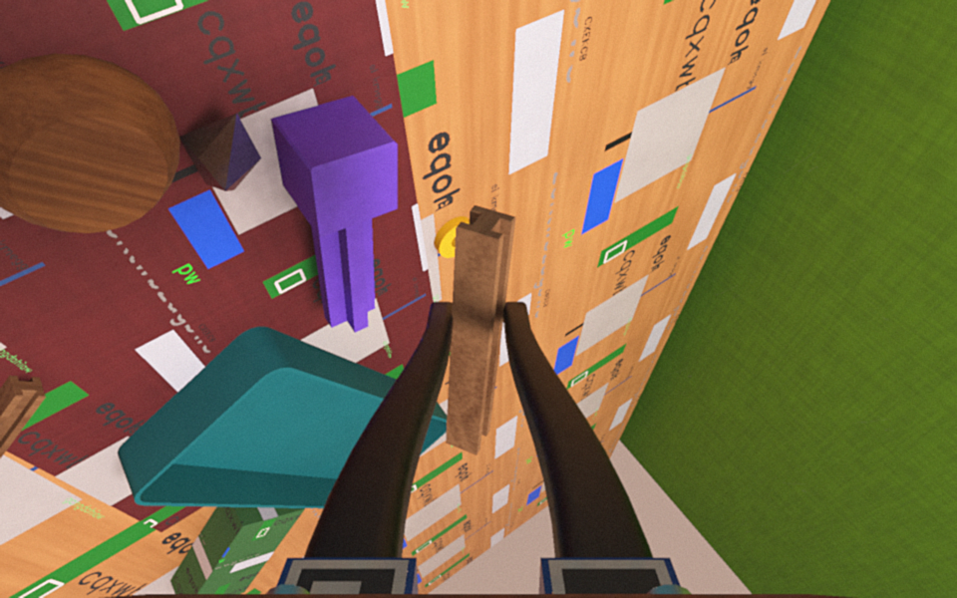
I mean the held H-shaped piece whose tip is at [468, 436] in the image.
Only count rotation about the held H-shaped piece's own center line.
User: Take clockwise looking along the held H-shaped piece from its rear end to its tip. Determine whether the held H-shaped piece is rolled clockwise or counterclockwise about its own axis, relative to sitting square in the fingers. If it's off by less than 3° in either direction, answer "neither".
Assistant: Clockwise
